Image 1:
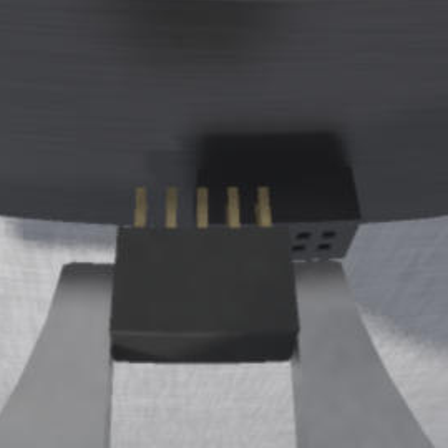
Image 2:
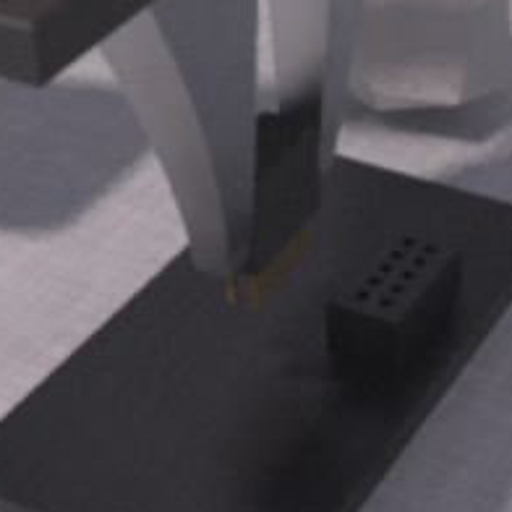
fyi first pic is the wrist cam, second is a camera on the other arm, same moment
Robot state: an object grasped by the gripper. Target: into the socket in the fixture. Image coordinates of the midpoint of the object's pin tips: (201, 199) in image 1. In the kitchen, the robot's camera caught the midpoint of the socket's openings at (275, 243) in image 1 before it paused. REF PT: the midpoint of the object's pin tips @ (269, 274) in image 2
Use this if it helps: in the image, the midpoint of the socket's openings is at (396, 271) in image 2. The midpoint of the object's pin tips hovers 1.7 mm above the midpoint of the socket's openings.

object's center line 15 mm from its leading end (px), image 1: (203, 308)
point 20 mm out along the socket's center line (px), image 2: (398, 148)
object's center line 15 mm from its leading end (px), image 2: (259, 182)
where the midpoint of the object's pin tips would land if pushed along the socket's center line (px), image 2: (270, 284)
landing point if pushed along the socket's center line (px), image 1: (201, 187)

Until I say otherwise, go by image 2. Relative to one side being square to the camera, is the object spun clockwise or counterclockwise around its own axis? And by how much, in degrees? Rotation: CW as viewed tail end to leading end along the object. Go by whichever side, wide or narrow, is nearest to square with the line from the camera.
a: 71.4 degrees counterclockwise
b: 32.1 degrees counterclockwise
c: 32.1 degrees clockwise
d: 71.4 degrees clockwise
c

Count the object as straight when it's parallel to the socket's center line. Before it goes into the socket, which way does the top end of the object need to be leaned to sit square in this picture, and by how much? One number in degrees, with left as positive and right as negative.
-2.9°

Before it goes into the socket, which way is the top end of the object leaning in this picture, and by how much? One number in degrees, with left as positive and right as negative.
2.9°

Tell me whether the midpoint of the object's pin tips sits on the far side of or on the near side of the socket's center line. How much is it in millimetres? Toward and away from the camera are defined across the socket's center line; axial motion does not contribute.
3 mm to the near side

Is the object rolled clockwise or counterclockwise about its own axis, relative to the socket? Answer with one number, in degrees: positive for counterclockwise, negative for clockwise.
2.4

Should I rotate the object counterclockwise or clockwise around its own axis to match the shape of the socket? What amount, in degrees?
2.4 degrees clockwise

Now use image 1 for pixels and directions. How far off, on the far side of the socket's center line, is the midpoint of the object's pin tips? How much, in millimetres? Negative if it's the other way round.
-15
